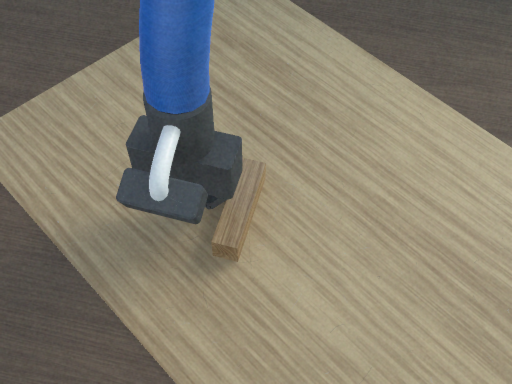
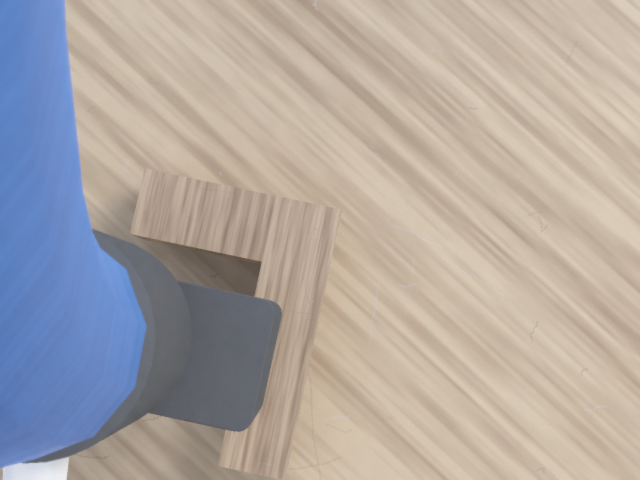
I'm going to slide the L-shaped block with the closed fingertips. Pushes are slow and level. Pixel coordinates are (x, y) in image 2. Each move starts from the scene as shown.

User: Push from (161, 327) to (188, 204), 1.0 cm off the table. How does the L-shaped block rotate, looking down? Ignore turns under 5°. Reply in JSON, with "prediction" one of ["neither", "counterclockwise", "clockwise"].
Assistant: {"prediction": "clockwise"}

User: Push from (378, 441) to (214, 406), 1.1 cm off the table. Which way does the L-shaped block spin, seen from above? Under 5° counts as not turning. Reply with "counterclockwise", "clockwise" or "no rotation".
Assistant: clockwise

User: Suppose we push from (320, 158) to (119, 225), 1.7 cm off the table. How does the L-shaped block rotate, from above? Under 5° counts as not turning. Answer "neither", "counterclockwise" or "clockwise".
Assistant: counterclockwise

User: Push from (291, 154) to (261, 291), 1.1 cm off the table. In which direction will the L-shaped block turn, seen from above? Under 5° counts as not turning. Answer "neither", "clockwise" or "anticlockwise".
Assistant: neither

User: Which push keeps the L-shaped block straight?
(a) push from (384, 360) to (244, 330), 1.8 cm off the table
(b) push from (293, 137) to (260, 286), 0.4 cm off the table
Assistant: (b)

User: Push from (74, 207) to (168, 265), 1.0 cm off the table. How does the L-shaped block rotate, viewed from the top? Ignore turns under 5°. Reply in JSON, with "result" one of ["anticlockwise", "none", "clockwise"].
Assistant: {"result": "none"}
